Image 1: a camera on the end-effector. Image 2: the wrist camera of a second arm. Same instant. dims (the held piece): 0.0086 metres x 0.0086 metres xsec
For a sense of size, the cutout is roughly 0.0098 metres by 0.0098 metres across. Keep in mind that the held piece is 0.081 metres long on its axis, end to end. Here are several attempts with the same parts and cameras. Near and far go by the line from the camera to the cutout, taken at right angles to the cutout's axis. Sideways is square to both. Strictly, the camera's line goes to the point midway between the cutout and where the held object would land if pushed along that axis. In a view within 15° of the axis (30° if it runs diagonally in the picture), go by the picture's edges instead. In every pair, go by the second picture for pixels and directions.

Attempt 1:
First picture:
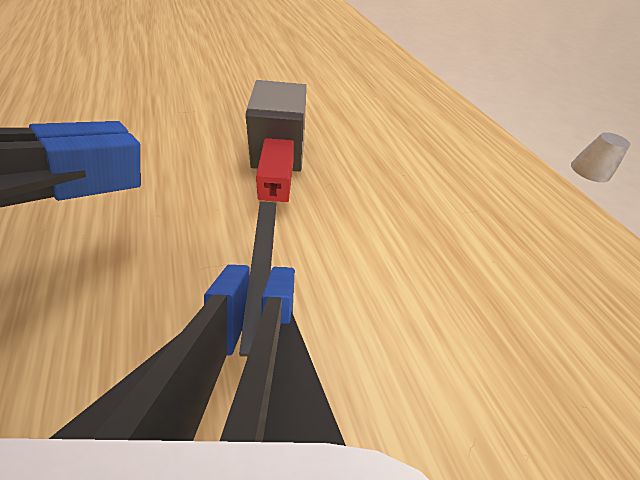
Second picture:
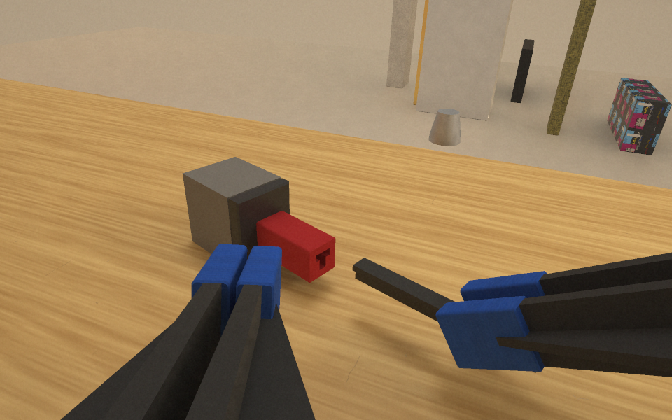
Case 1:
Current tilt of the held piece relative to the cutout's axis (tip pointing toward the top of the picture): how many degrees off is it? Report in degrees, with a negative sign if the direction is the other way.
-1.5

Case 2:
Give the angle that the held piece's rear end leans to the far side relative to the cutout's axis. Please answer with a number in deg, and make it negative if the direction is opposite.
1.9
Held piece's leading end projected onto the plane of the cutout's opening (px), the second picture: (323,250)

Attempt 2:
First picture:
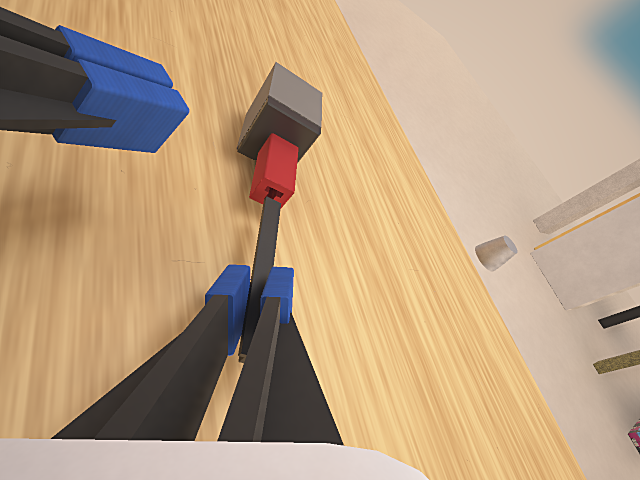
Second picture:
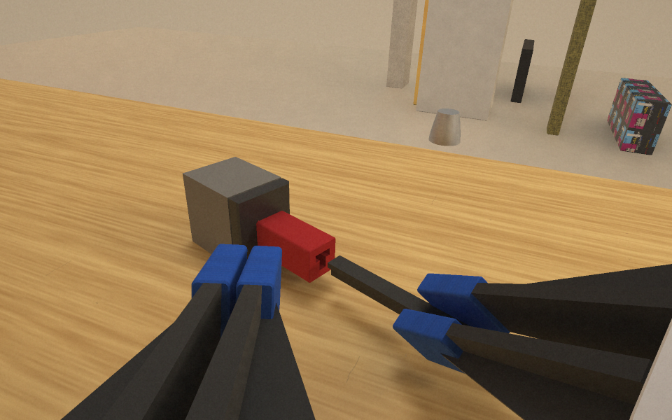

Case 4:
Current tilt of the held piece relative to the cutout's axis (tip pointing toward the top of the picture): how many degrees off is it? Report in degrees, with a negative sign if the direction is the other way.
0.0

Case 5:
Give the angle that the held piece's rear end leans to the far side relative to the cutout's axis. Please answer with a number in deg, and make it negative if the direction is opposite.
0.0
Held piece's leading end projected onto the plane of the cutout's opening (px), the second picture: (322,260)

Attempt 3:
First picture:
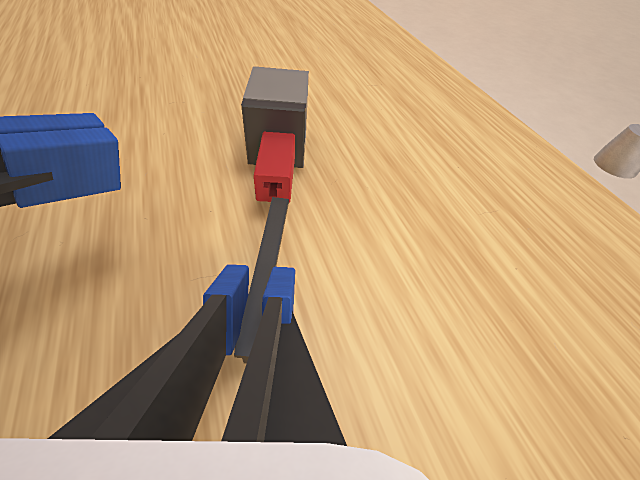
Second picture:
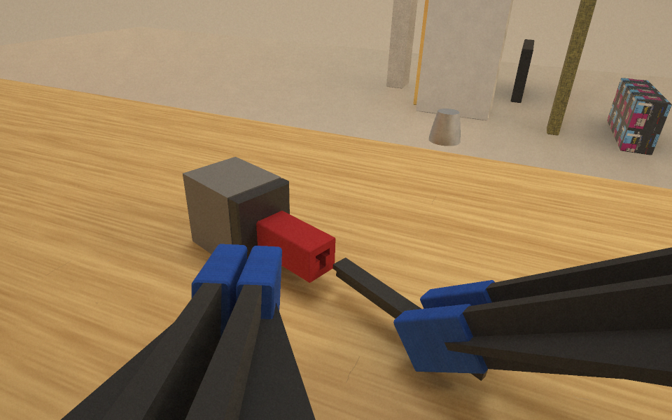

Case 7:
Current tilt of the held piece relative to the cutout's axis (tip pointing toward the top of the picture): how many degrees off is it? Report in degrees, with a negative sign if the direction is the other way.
5.0

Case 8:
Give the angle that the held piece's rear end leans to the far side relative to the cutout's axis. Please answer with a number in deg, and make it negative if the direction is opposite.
-0.9
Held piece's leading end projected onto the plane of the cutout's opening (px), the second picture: (329,262)

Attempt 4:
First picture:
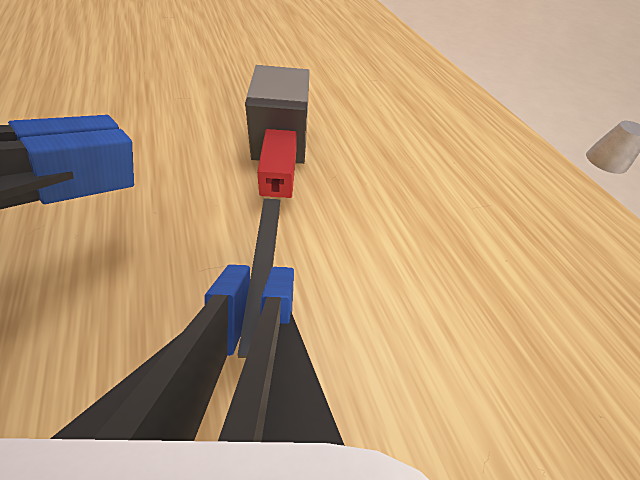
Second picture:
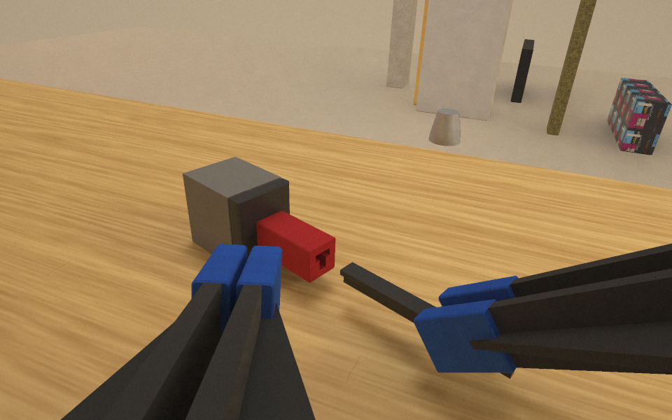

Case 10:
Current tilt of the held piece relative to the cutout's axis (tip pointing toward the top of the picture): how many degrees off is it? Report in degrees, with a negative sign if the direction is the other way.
0.0

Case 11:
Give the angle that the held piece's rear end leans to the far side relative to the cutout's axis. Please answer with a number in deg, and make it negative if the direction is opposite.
0.0
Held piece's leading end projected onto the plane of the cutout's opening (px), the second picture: (322,260)

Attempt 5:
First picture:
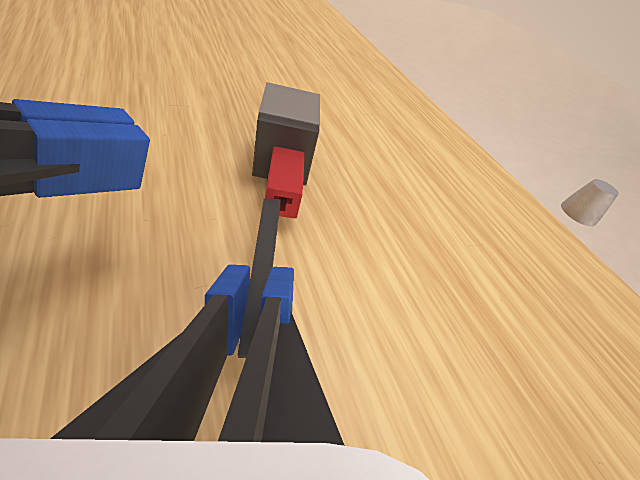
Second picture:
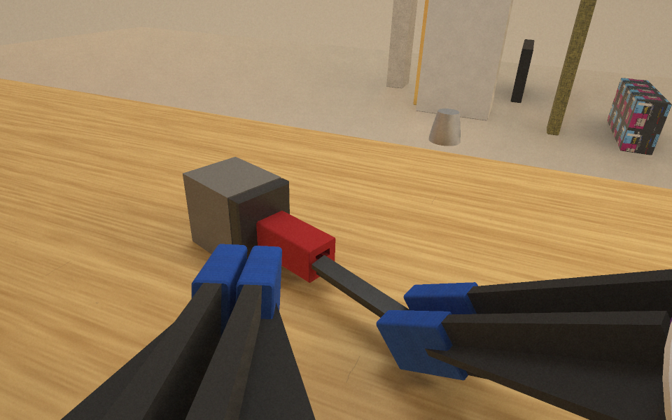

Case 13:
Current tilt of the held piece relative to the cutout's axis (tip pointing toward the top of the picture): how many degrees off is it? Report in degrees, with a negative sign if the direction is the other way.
3.1

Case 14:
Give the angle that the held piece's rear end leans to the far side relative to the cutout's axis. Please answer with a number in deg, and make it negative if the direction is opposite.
3.3
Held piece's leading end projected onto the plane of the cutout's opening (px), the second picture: (315,264)
